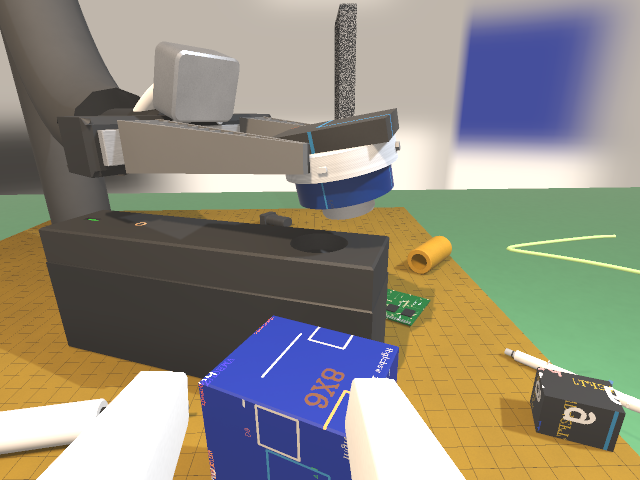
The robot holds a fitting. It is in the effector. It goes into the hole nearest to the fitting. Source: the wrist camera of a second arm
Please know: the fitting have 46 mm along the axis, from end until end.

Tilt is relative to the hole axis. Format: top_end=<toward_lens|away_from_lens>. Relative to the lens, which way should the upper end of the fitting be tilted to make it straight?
top_end=away_from_lens
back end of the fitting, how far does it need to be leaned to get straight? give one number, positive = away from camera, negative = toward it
+3.2°
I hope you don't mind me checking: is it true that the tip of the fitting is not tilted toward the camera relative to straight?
Yes
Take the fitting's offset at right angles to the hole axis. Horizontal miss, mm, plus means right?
16 mm
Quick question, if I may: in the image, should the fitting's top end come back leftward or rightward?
It should come back 11.1° rightward.
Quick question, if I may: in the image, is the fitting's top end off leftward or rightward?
It is off 11.1° leftward.
